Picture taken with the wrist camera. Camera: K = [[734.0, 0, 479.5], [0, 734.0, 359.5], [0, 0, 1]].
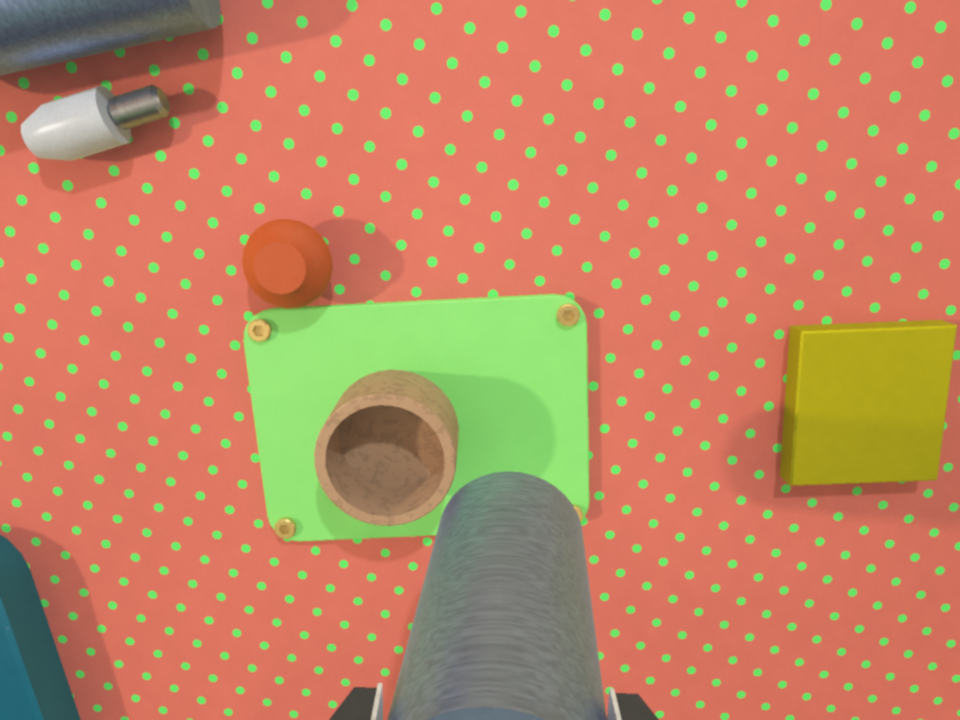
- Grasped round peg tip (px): [510, 538]
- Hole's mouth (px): [385, 461]
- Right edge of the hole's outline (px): [444, 468]
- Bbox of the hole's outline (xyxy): [325, 405, 444, 516]
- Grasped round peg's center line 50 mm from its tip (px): [499, 700]
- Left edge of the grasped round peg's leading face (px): [438, 527]
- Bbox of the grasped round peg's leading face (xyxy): [438, 471, 582, 601]
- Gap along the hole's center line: 37.7 mm
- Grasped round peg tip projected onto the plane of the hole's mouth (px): [504, 468]

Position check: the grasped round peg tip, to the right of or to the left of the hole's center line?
Right

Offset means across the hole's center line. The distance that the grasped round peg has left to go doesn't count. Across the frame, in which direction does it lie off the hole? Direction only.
right

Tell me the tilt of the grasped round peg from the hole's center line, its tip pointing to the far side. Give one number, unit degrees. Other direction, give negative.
-0.6

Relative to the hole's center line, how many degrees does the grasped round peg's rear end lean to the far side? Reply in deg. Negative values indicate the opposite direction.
0.6

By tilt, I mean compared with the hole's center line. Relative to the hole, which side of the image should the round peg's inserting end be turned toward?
Left

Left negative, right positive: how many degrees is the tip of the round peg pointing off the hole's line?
3.9°
